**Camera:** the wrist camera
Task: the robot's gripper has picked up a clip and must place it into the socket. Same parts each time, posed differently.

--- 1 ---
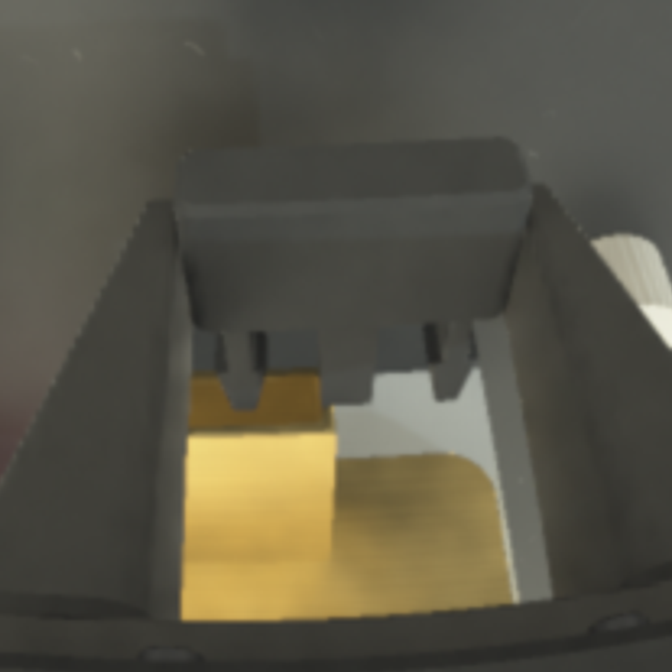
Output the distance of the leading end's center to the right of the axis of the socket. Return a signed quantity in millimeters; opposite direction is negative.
21.0
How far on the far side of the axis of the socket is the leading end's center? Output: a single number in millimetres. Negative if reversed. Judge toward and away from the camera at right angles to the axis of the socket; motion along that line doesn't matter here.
1.2
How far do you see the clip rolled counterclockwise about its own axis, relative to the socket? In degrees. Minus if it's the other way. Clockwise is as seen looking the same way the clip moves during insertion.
0
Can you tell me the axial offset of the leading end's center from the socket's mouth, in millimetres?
0.2

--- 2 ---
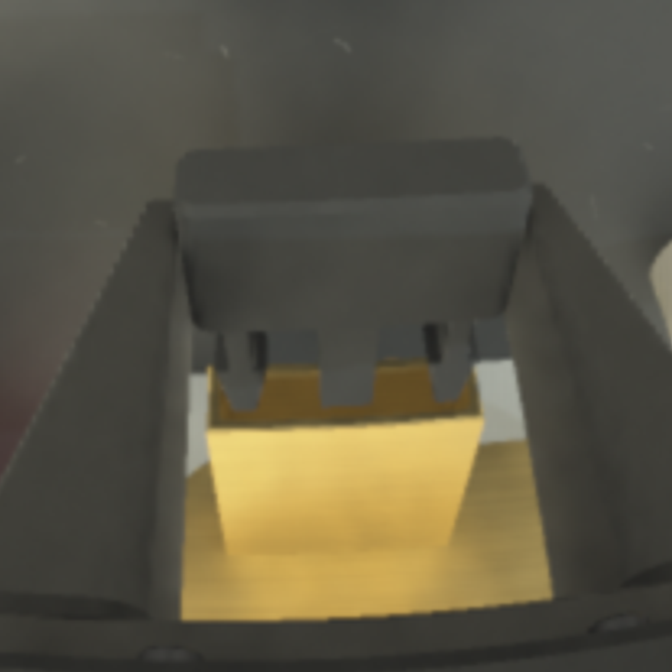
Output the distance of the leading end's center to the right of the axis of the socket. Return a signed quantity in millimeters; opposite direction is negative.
0.0
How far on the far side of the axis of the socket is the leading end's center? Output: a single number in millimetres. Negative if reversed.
0.0
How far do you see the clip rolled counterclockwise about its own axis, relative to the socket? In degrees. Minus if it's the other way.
0
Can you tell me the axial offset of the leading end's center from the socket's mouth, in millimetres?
2.1

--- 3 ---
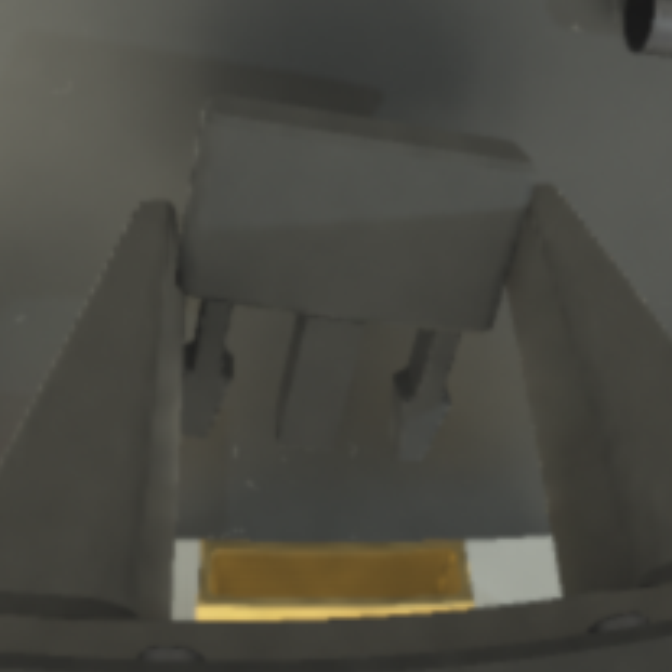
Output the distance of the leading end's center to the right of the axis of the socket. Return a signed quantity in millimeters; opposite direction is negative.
-7.6
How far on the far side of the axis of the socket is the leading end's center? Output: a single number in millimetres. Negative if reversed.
6.7
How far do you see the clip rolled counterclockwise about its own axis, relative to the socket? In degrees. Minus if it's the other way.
1
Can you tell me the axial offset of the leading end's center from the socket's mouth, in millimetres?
22.8

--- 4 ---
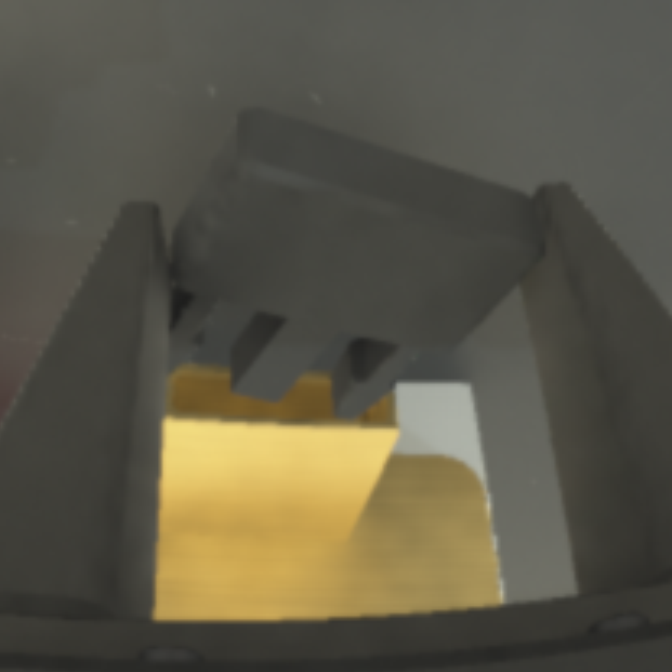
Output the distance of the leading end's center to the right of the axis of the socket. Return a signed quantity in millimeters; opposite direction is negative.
-4.9
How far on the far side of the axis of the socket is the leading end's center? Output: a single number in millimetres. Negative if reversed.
-12.4
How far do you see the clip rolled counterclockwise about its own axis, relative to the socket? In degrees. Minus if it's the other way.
0
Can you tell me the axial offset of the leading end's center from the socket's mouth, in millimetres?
22.4

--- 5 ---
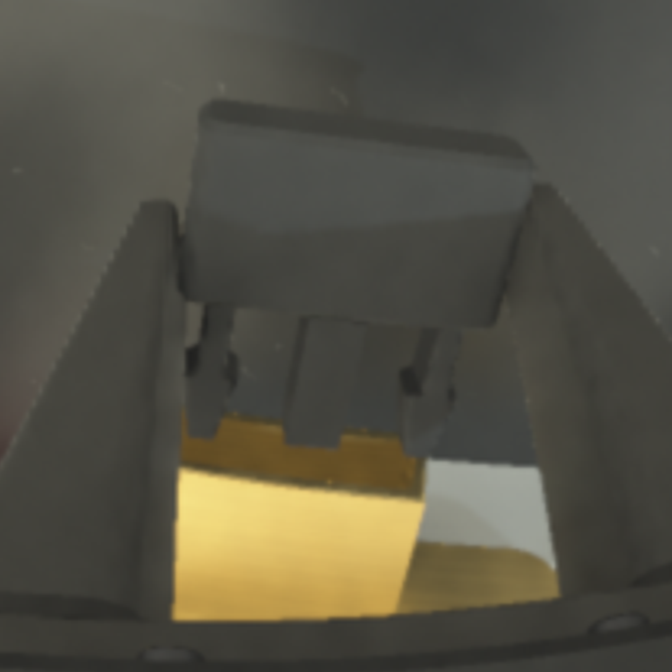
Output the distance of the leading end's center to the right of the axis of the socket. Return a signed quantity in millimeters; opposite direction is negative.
2.9
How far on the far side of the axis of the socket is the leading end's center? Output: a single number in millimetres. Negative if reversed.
-1.1
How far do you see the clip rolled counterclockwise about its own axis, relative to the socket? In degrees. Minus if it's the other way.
10
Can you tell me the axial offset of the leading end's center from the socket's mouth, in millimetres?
6.1
